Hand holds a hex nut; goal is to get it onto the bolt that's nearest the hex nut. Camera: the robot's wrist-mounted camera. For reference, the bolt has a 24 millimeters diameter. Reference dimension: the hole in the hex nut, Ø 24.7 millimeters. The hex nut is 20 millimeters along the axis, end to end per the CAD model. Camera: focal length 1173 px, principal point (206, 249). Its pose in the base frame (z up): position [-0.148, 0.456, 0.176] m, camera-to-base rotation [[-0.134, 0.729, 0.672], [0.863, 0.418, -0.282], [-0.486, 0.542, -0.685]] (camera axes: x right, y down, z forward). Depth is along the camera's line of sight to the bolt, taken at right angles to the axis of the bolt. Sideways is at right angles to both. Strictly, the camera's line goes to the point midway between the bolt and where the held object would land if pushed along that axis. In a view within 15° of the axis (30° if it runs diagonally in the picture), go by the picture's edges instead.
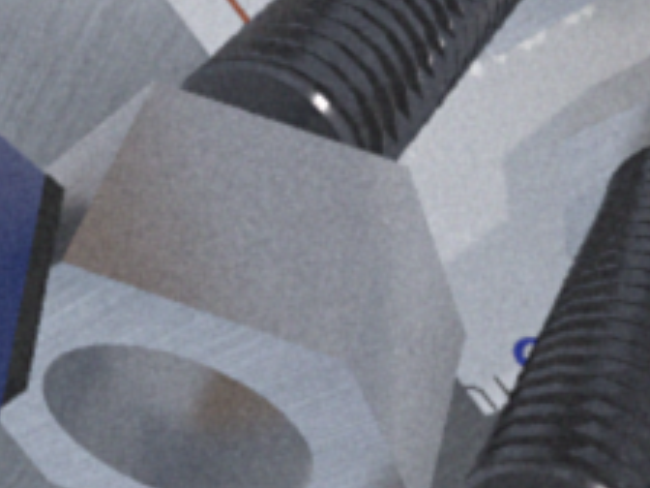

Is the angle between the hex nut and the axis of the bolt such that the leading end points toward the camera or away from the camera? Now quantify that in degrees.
Toward, 6 deg
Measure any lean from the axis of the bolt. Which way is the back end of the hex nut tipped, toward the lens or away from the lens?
Away from the lens
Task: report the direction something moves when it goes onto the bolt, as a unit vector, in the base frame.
[0.00, 0.00, -1.00]
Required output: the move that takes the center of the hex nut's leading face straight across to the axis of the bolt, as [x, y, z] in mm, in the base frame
[0.6, -5.8, 0.0]
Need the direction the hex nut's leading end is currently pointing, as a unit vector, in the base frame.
[-0.19, -0.21, -0.96]
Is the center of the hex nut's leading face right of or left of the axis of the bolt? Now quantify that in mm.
Right, 5.2 mm
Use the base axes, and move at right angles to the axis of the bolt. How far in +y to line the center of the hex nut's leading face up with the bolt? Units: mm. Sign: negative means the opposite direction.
-5.8
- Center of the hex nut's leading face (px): (244, 254)
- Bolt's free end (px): (257, 162)
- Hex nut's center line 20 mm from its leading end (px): (176, 428)
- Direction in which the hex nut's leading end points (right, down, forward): [0.31, -0.75, 0.59]
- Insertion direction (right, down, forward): [0.49, -0.54, 0.69]
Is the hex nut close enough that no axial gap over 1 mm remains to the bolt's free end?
No
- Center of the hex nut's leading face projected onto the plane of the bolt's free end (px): (307, 180)
